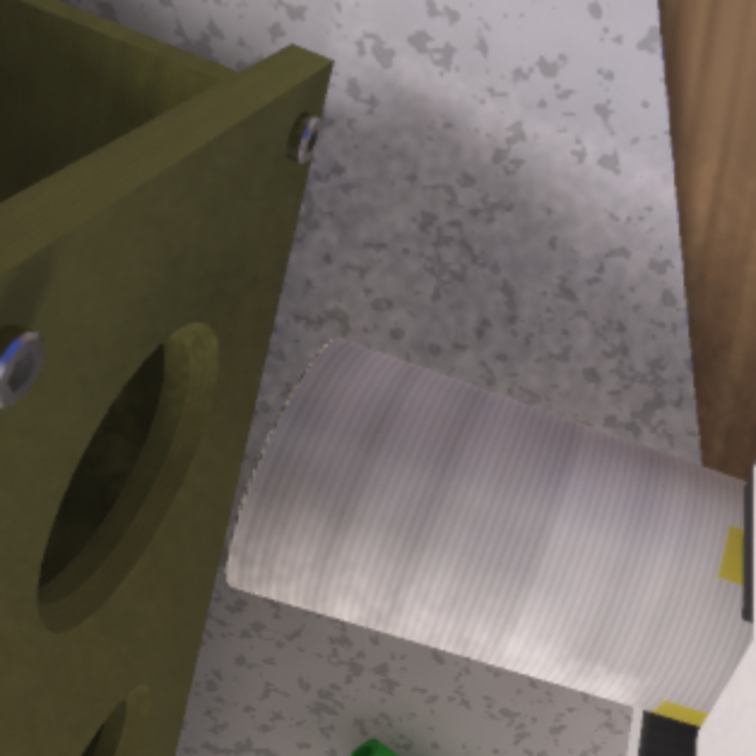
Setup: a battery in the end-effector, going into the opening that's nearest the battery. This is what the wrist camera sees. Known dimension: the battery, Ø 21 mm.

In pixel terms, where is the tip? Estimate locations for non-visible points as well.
[285, 457]
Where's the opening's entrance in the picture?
[139, 472]
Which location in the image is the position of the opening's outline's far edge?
[177, 481]
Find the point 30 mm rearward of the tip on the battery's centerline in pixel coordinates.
[635, 572]
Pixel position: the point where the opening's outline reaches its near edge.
[89, 461]
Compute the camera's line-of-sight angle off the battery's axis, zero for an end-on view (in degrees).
80 degrees
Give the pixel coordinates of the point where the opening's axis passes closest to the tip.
[264, 512]
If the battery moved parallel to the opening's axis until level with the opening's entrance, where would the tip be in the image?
[160, 416]
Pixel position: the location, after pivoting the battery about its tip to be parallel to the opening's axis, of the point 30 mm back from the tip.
[635, 572]
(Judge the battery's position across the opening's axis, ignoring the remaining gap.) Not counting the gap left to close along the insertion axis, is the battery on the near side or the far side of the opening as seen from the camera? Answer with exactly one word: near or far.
near
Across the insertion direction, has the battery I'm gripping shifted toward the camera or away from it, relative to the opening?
It has shifted toward the camera.
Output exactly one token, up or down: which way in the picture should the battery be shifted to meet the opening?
down
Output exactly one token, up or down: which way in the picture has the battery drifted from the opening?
up
